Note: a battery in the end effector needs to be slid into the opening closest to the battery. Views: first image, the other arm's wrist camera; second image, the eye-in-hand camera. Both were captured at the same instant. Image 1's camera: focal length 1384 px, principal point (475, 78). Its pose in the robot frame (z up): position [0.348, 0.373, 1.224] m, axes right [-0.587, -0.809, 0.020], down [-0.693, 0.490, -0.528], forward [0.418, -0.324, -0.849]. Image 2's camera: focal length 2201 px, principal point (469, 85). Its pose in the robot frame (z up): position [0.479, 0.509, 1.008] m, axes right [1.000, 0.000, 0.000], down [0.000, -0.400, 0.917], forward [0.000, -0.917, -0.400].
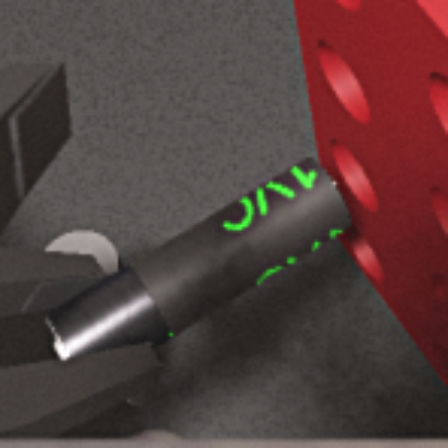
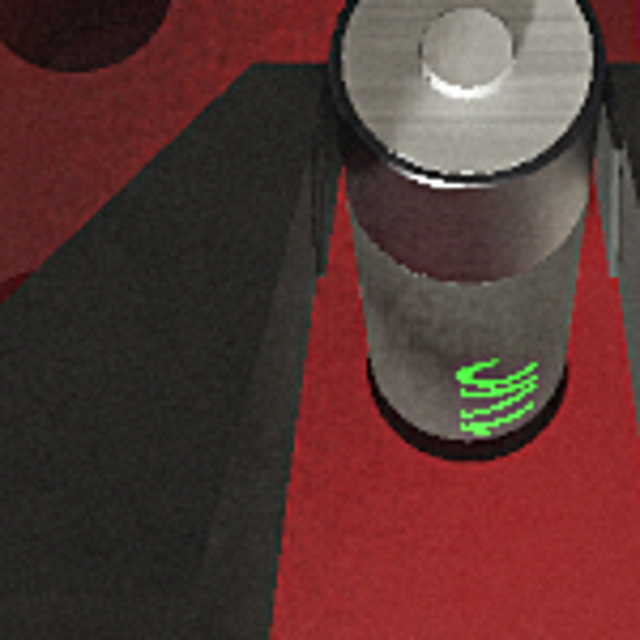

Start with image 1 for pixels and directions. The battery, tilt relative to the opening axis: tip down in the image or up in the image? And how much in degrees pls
0°
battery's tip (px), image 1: (330, 191)
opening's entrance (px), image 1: (354, 176)
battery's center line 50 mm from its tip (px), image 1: (130, 313)
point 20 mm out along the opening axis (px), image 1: (278, 223)
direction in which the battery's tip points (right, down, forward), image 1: [0.81, -0.49, 0.32]
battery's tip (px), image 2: (467, 345)
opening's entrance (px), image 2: (468, 363)
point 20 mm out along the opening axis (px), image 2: (468, 298)
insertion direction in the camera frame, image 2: [0.00, 0.40, 0.92]
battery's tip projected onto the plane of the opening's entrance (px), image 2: (468, 364)
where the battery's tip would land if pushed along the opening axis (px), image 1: (354, 176)
